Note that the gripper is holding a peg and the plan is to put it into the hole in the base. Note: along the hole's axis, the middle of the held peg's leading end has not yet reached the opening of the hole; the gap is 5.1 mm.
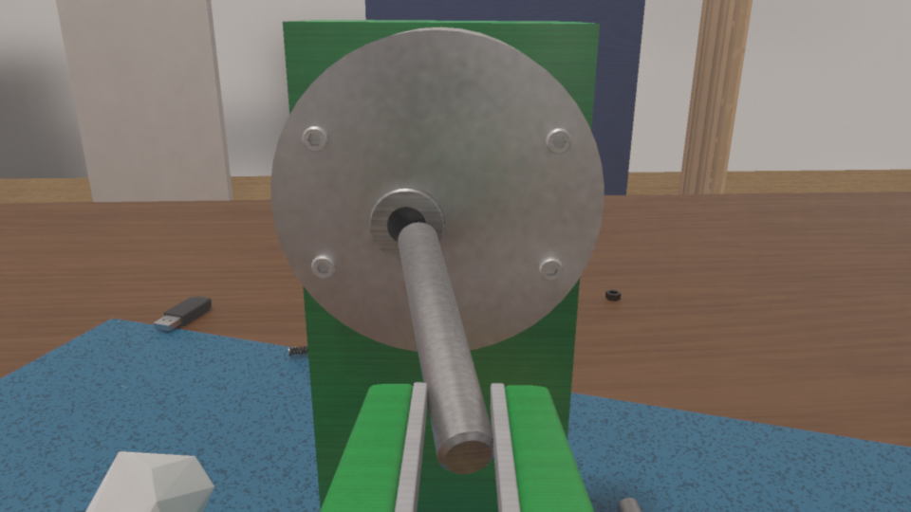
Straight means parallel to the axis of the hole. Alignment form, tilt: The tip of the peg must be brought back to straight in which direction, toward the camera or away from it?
The tip must be brought back 10° away from the camera.
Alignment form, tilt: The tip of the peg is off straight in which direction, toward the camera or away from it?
The tip is off straight by 10° toward the camera.
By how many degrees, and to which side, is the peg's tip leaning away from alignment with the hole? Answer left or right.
13 degrees, left
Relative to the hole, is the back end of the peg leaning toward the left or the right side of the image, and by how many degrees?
Toward the right side, 13 degrees
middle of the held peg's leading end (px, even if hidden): [417, 237]
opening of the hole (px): [406, 225]
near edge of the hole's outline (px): [410, 207]
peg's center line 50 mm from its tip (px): [453, 392]
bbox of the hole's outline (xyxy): [387, 207, 426, 244]
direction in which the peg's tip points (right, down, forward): [-0.17, -0.53, 0.83]
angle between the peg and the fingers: 19°
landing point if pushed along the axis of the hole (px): [418, 230]
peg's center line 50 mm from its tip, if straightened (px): [396, 339]
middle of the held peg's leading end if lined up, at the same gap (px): [404, 232]
